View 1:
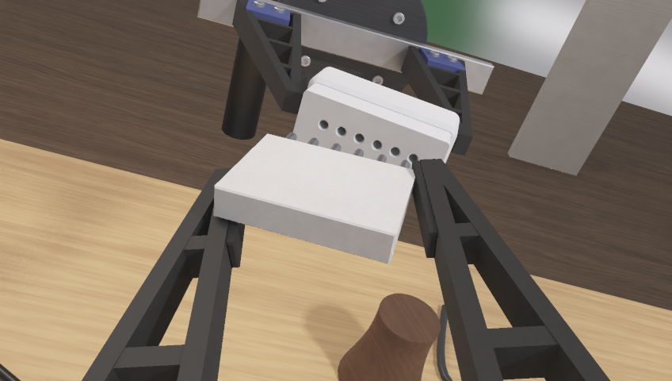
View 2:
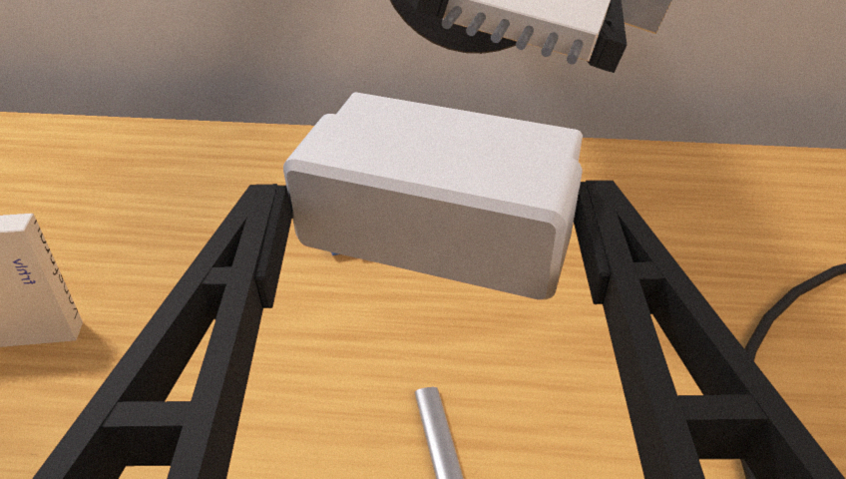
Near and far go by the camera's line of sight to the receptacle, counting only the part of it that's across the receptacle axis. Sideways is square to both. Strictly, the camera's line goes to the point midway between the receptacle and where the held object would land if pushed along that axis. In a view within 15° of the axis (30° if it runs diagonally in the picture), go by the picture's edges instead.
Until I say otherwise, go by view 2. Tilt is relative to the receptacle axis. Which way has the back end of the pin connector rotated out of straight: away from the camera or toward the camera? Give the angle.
Away from the camera, 3°

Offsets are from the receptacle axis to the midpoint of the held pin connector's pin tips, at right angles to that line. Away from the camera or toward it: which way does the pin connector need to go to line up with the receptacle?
away
